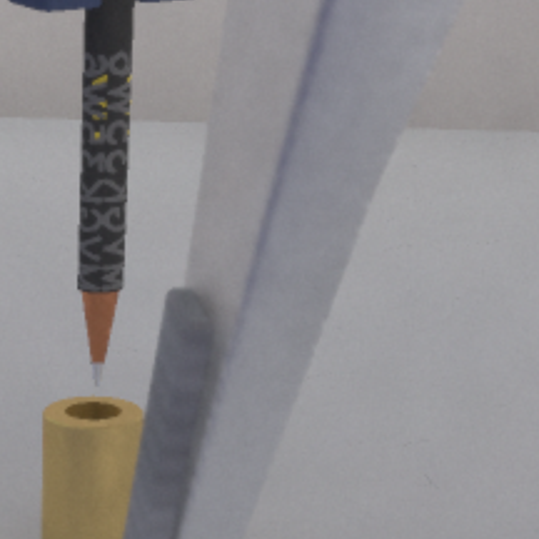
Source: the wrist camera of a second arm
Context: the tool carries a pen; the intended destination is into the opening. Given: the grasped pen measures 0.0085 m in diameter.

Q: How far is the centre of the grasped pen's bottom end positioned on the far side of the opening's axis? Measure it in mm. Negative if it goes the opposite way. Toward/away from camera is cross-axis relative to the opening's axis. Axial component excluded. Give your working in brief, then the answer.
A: Leading end at (97, 385), opening at (93, 410)
Gap along the axis ≈ 5.1 mm
Pushed straight in, it lands at (96, 410)
Its miss has a component of 0.4 px away from the camera
Scale that way ≈ 1.63 px/mm
Offset = 0.4 / 1.63 = 0.2 mm
Answer: 0.2

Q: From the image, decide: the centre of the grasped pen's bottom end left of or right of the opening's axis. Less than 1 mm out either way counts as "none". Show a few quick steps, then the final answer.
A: Leading end at (97, 385), opening at (93, 410)
Gap along the axis ≈ 5.1 mm
Pushed straight in, it lands at (96, 410)
Its miss has a component of 3.3 px right
Scale that way ≈ 5.17 px/mm
Offset = 3.3 / 5.17 = 0.6 mm
Answer: none
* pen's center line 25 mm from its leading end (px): (101, 258)
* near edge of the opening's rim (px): (92, 420)
